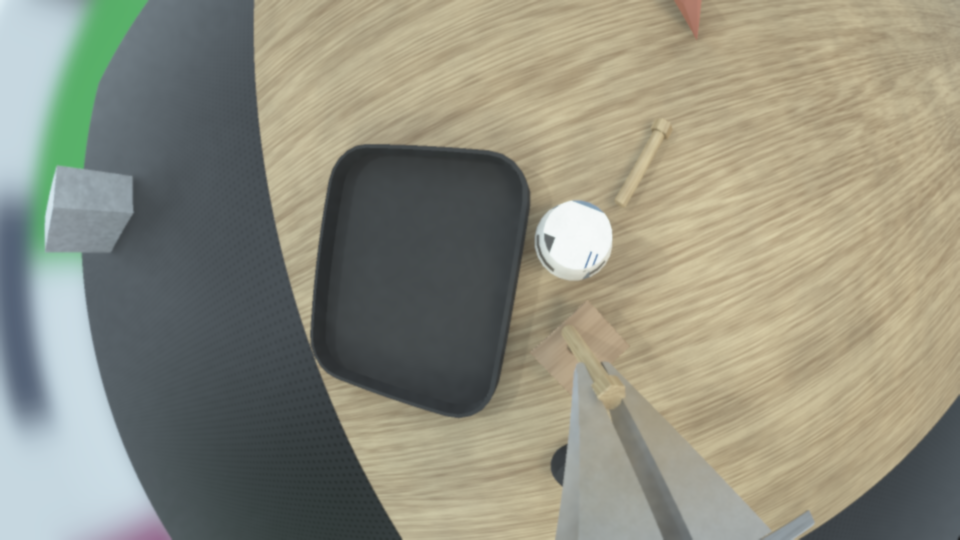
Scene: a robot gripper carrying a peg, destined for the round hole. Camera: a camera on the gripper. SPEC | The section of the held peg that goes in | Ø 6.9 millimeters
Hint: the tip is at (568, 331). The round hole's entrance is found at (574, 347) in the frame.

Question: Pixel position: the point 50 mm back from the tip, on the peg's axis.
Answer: (606, 389)
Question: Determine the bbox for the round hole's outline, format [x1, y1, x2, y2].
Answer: [567, 339, 582, 354]
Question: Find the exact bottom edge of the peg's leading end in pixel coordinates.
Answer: (567, 336)
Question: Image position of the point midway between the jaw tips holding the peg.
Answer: (590, 365)
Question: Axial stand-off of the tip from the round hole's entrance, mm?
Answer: Unclear when looking along the axis: probably 0 to 10 mm. A side view would settle it.
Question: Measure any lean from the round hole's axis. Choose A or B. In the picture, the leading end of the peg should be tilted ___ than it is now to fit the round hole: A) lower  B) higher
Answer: A
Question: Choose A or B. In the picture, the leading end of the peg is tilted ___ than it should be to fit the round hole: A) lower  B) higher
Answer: B
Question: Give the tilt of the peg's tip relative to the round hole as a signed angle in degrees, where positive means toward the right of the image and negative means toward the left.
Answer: -16°
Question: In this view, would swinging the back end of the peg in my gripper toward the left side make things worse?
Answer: No
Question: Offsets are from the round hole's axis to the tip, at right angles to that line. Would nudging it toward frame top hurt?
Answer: Yes
